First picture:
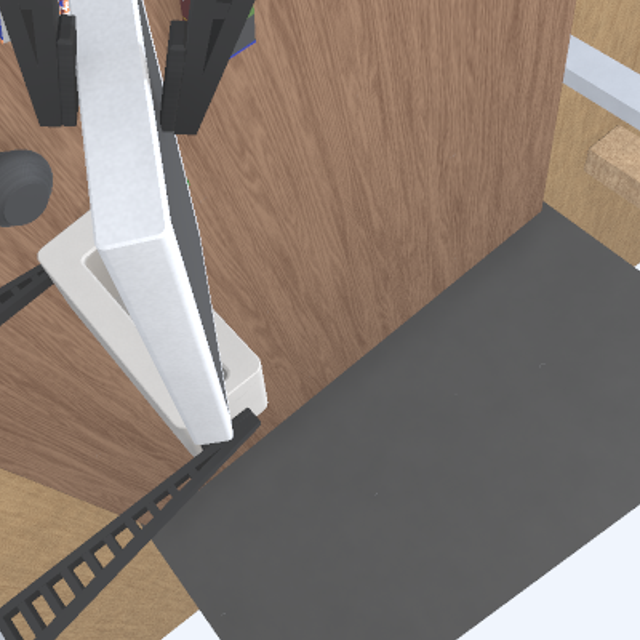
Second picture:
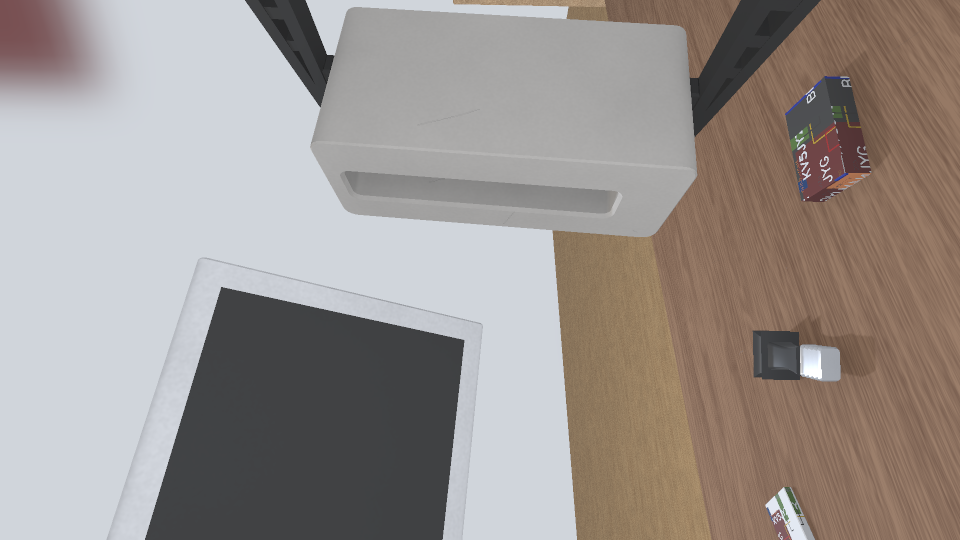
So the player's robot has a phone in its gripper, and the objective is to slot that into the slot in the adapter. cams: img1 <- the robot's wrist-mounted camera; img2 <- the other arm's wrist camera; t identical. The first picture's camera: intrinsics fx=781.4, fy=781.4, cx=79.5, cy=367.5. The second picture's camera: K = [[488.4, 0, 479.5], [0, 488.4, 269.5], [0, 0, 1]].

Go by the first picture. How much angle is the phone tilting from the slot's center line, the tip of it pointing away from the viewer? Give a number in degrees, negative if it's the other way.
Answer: 0
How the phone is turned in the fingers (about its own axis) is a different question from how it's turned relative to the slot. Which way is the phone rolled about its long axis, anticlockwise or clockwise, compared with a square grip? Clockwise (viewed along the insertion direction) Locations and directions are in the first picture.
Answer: anticlockwise
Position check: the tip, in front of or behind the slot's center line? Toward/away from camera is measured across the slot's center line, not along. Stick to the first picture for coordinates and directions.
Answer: in front
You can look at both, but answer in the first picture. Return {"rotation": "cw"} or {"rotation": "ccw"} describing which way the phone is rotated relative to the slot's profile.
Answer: {"rotation": "cw"}
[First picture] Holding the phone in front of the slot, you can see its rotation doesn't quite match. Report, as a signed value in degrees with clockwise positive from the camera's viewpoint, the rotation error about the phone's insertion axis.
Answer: +30 degrees
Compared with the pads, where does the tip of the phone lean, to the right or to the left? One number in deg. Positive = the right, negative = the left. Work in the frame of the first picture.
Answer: 14
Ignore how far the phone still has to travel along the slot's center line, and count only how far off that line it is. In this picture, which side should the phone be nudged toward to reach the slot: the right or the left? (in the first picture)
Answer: It should be nudged toward the left.
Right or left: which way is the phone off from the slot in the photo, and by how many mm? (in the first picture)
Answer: Right, 9.9 mm
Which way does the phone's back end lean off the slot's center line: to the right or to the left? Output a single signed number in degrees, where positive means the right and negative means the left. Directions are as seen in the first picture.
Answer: 1
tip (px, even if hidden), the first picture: [196, 332]
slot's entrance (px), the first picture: [151, 313]
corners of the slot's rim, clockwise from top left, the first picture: [81, 259], [107, 238], [229, 374], [200, 397]
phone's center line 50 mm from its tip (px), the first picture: [166, 240]
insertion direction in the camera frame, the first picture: [0.27, 0.33, 0.90]
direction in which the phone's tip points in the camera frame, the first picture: [0.26, 0.34, 0.90]
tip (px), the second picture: [353, 298]
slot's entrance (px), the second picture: [479, 195]
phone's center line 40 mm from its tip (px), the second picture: [314, 496]
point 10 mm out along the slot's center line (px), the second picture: [475, 233]
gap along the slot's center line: 0.0271 m
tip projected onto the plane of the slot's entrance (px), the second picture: [375, 192]
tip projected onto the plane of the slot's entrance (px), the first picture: [208, 366]
